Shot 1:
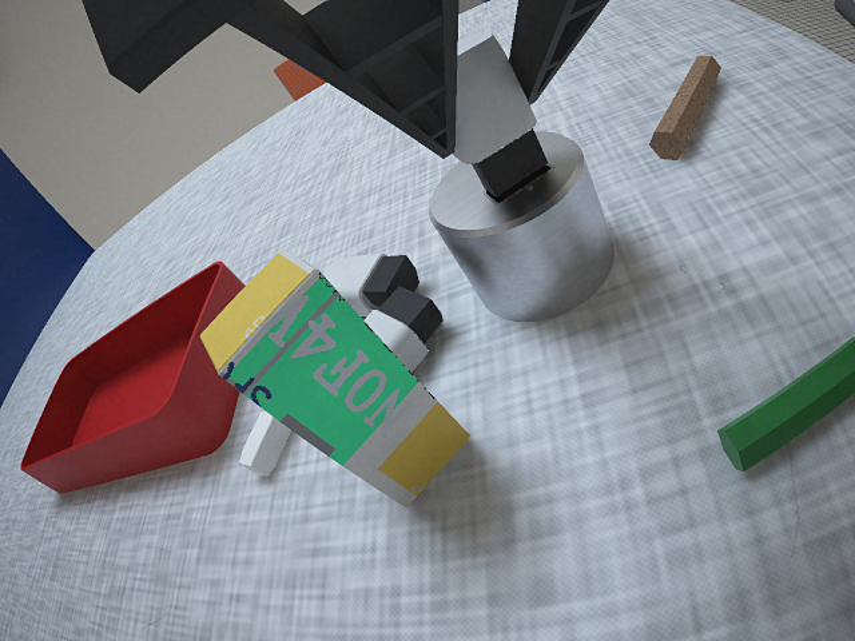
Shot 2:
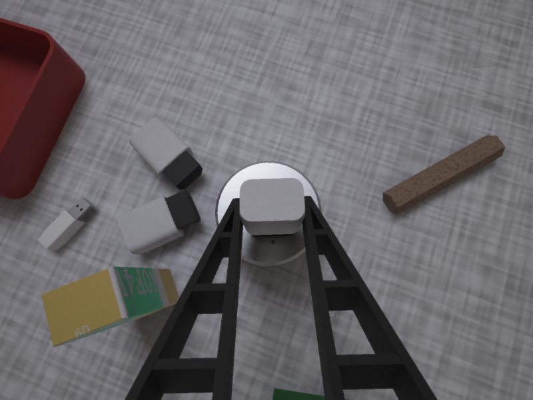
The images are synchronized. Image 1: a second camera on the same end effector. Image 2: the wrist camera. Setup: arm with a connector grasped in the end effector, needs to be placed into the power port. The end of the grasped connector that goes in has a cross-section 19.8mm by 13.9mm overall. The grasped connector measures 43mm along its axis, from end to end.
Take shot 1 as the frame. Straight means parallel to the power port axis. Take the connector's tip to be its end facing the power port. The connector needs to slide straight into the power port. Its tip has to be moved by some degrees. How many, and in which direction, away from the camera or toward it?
3 degrees, away from the camera.
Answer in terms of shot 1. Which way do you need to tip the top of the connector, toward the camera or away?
toward
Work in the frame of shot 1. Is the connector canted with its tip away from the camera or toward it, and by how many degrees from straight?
Tip toward the camera, 3°
